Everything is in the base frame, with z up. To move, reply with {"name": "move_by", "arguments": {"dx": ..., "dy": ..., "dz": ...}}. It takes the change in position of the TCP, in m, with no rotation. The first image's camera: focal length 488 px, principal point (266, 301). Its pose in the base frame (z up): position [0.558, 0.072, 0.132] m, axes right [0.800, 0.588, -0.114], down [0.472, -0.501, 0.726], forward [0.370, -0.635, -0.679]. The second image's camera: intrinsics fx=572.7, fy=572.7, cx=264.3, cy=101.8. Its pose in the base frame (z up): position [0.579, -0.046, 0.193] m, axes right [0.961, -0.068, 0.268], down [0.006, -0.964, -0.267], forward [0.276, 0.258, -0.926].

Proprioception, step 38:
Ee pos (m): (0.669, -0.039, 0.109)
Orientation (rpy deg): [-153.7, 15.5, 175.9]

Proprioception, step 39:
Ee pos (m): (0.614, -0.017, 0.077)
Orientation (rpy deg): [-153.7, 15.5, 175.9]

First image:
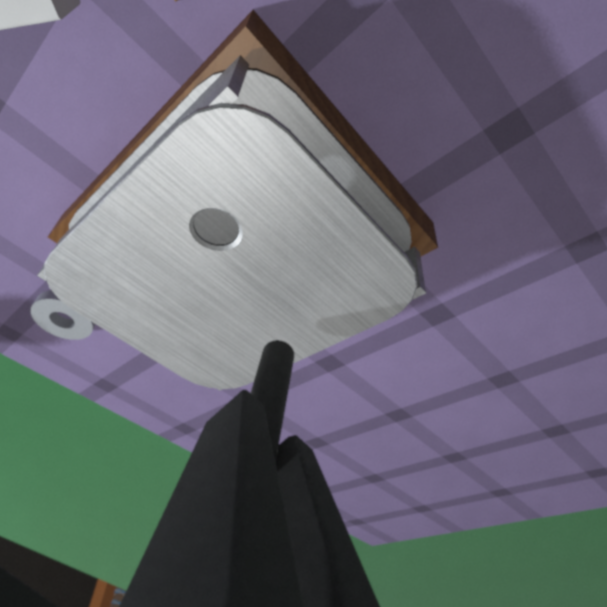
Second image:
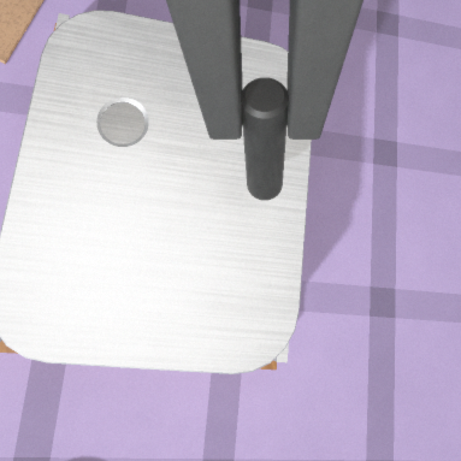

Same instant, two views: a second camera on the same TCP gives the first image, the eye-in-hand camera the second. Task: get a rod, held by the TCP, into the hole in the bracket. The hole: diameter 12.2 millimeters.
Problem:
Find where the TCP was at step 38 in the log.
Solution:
(0.669, -0.039, 0.109)
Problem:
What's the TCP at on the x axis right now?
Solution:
0.614 m
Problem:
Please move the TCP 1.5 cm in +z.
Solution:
{"name": "move_by", "arguments": {"dx": 0.000, "dy": 0.000, "dz": 0.015}}
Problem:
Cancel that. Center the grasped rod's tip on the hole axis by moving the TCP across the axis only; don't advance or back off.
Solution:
{"name": "move_by", "arguments": {"dx": -0.037, "dy": 0.020, "dz": 0.000}}
